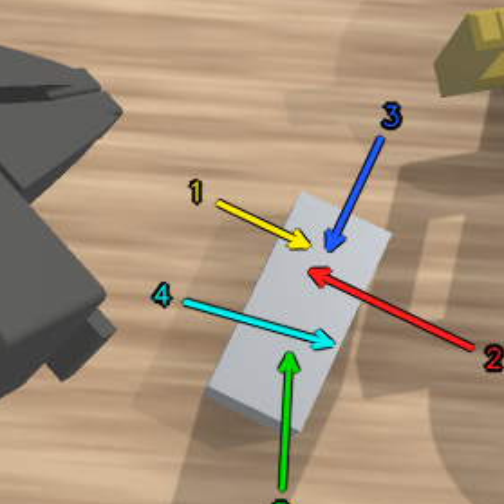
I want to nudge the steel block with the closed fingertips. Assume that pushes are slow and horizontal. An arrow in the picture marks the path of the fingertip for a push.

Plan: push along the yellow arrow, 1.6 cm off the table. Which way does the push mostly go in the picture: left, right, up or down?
right

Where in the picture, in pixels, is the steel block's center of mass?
(294, 316)

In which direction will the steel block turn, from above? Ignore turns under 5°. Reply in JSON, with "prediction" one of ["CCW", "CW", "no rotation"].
{"prediction": "CW"}
